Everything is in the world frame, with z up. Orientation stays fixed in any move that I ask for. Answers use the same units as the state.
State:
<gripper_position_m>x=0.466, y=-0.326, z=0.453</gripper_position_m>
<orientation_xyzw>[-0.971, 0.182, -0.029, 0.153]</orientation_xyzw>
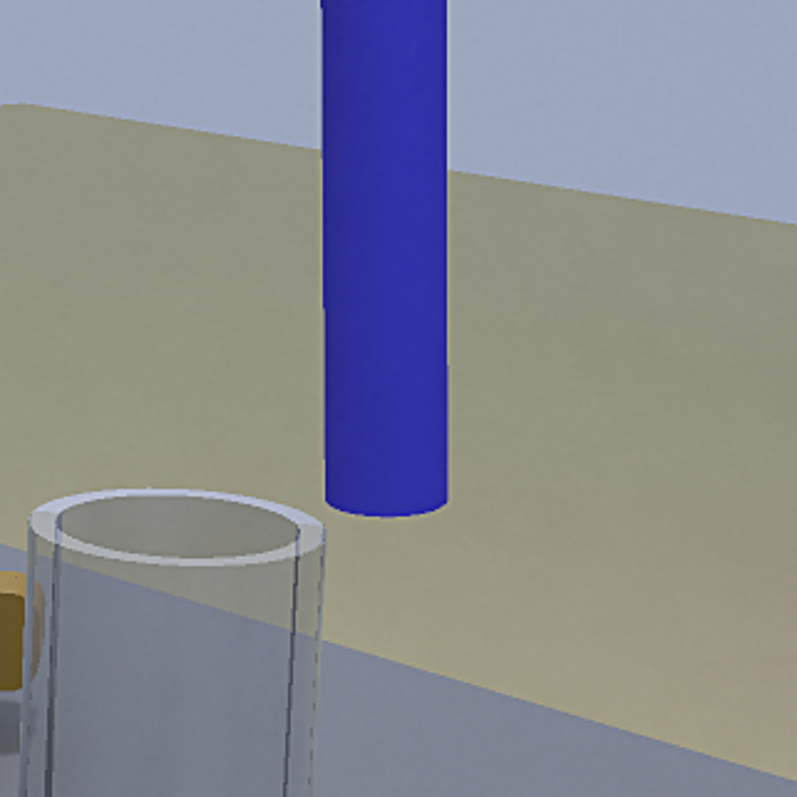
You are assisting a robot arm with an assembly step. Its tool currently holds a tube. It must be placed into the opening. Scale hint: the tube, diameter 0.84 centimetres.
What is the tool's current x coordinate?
0.466 m

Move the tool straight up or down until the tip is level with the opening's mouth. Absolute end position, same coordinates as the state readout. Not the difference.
x=0.466, y=-0.326, z=0.448
